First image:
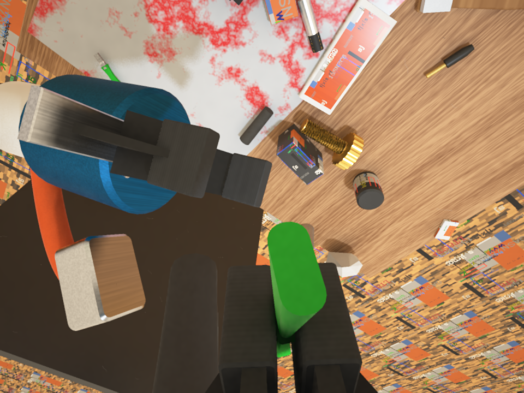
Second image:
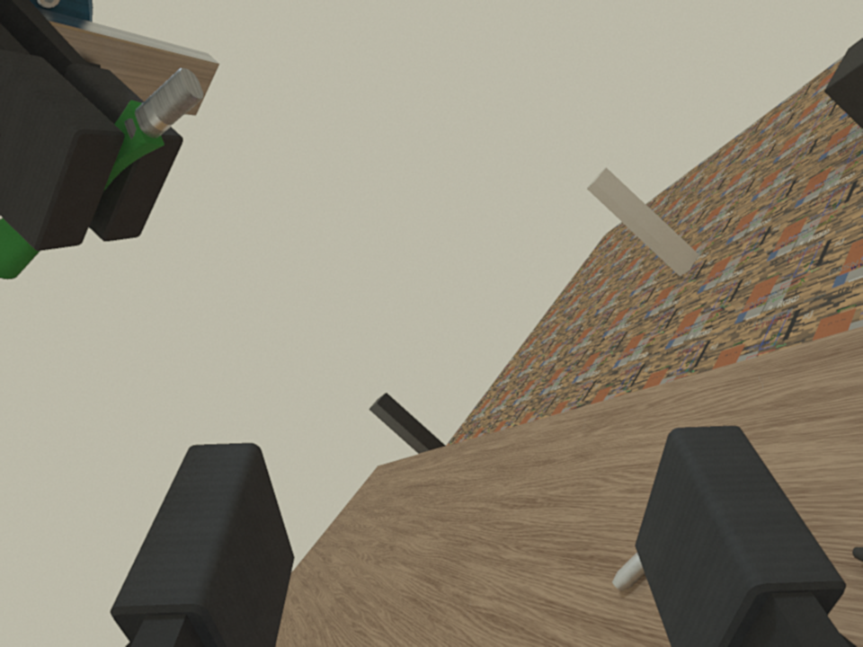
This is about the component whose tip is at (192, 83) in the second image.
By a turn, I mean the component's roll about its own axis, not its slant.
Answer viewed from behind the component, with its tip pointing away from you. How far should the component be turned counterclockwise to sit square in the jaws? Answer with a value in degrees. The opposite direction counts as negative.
-10
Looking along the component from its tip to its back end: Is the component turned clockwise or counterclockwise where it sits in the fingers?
clockwise
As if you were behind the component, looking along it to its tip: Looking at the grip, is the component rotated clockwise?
no
